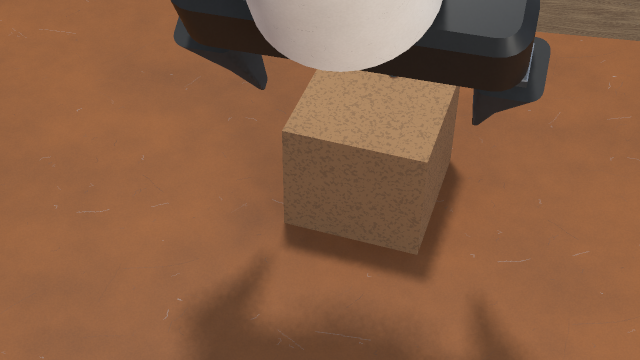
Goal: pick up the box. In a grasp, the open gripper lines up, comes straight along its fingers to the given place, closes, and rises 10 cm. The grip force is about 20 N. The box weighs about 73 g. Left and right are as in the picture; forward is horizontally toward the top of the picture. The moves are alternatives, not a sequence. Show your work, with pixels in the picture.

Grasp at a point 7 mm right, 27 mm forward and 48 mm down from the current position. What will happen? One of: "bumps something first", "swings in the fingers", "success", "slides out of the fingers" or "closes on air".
Open fingertips: (285, 130) and (469, 162)
Their height above the table: 36 mm
Way in: clear.
The fingers overlap it by 28 mm from their tips.
Width at the pads: 67 mm
Once gripped, the pads press on it head-on.
Weight: about 73 g
Center of mass: (372, 146)
The pads can hold that.
Answer: success

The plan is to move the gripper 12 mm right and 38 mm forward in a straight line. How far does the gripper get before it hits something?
Path of the gripper's tip: (367, 101) to (390, 50)
Height above the table: 84 mm to 84 mm
Nothing is in the way.
Answer: All the way

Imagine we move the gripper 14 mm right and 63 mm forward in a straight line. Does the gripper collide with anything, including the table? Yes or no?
Path of the gripper's tip: (367, 101) to (392, 20)
Height above the table: 84 mm to 84 mm
Nothing is in the way.
Answer: No

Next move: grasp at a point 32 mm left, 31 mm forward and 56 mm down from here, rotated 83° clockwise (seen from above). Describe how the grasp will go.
Open fingertips: (280, 217) and (307, 97)
Their height above the table: 28 mm
Way in: clear.
The fingers overlap it by 10 mm from their tips.
They meet a corner or a slope.
That's too steep for friction to hold.
Answer: It slips out as the fingers close.

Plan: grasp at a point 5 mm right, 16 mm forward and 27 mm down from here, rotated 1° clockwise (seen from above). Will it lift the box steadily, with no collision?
Open fingertips: (280, 109) and (472, 143)
Their height above the table: 57 mm
Way in: clear.
The fingers overlap it by 4 mm from their tips.
Width at the pads: 67 mm
Once gripped, the pads press on it head-on.
Weight: about 73 g
Center of mass: (372, 146)
The pads can hold that.
Answer: Yes.
